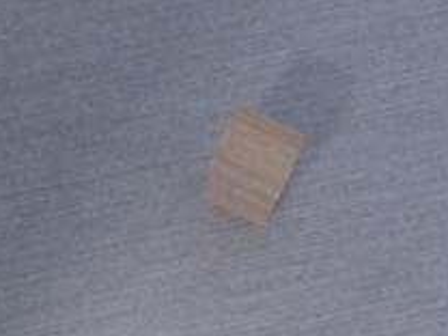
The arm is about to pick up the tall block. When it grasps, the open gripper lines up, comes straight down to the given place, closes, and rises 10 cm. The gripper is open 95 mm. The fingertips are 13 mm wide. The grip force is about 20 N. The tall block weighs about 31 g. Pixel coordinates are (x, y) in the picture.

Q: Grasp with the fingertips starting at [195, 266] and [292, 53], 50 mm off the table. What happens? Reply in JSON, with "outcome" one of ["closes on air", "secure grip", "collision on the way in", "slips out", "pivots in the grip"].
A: {"outcome": "secure grip"}
